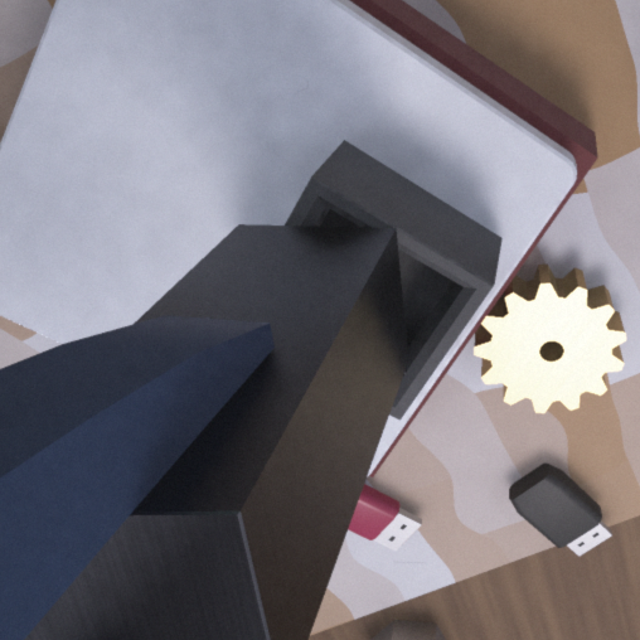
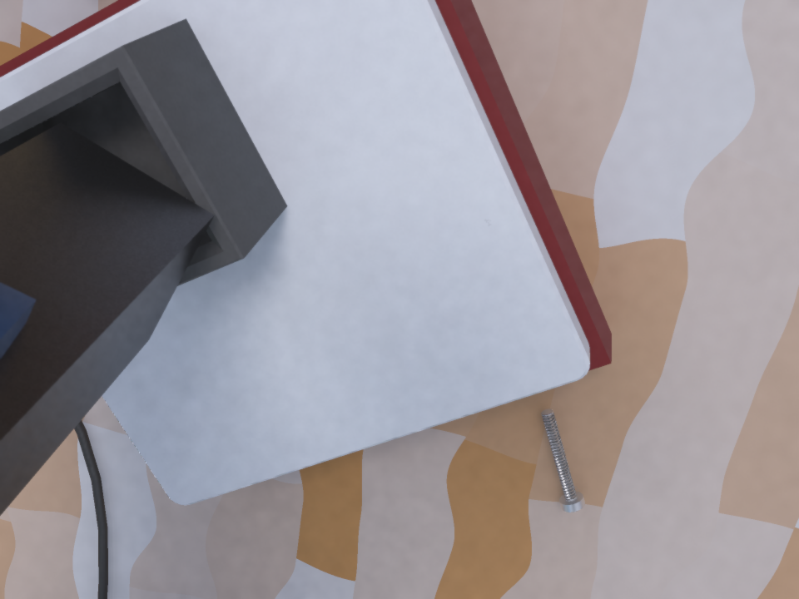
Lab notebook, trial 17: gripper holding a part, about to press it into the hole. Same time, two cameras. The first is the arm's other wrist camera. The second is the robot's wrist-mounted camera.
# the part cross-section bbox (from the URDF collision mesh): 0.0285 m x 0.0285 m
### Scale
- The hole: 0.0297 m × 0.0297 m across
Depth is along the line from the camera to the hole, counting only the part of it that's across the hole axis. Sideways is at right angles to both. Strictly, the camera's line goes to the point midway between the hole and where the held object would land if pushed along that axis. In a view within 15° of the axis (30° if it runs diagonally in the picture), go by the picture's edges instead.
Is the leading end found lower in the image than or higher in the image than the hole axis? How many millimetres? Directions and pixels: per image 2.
6.2 mm lower
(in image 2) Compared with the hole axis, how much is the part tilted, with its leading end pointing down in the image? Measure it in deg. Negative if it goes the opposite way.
-0.9
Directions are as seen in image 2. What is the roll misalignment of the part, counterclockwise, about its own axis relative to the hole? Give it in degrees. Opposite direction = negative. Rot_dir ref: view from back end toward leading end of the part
33.4
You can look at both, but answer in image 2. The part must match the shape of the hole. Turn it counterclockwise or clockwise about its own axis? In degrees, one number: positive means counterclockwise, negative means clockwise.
-33.4
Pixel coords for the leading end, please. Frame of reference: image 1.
(328, 295)
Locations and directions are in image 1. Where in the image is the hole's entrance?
(359, 309)
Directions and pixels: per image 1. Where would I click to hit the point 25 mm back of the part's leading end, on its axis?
(290, 356)
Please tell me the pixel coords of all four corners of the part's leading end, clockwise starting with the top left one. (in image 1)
(239, 223), (396, 227), (409, 359), (265, 358)
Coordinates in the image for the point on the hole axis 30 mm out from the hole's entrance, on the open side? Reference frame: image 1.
(321, 386)
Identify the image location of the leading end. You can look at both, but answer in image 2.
(107, 235)
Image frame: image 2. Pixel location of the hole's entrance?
(92, 200)
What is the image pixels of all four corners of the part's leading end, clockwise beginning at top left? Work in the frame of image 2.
(61, 122), (215, 214), (149, 339), (7, 255)
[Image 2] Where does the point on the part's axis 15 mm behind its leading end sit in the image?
(65, 272)
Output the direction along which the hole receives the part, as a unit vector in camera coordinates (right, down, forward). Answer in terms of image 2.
[0.17, -0.42, 0.89]
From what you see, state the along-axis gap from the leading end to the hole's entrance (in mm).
1.3
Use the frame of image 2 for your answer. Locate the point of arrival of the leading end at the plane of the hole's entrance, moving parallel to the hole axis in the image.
(111, 233)
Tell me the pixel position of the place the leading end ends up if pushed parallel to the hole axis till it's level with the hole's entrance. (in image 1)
(330, 292)
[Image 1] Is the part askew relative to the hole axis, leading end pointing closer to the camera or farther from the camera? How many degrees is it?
0.0°
